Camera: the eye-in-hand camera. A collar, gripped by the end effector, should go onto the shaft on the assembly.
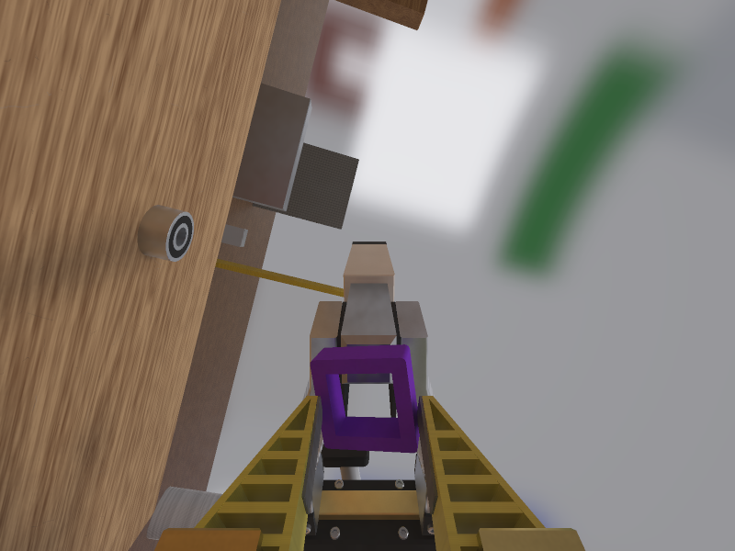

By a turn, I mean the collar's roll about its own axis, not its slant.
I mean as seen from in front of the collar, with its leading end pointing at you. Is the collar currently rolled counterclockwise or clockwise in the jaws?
Clockwise
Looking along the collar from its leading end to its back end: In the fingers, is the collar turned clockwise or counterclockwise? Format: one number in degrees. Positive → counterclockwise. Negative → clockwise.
-8
